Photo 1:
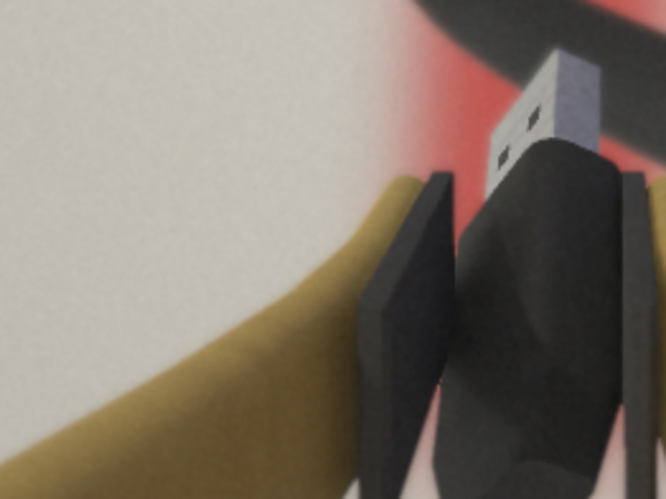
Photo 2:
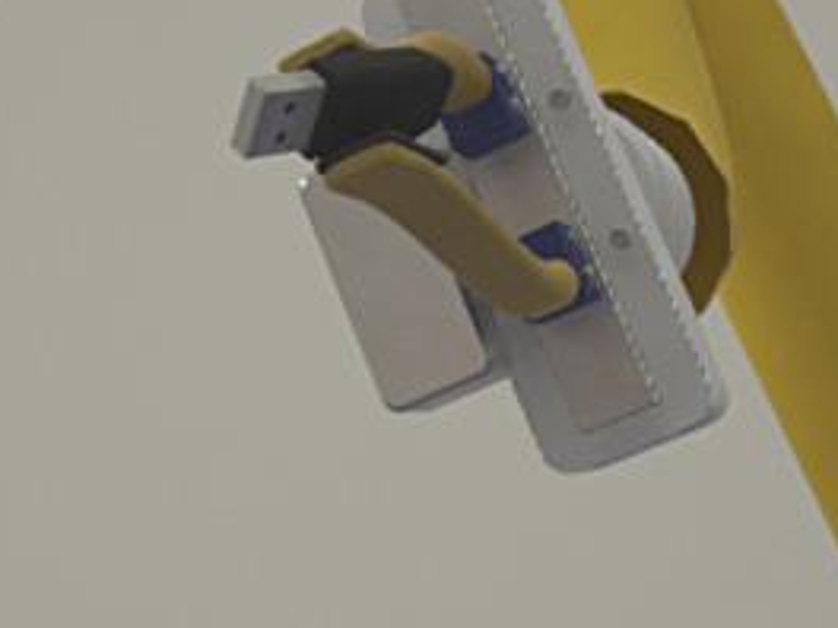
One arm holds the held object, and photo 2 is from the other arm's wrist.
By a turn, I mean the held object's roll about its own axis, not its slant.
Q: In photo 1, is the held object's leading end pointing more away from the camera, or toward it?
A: away
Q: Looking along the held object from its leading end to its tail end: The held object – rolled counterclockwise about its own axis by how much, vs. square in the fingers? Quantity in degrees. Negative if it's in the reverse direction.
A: +31
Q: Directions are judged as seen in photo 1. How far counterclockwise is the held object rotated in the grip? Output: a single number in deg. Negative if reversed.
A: -31
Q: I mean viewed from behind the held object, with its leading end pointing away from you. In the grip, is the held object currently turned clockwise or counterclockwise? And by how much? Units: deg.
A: 31° clockwise
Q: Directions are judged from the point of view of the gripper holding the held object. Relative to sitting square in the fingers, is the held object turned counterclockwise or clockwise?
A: clockwise
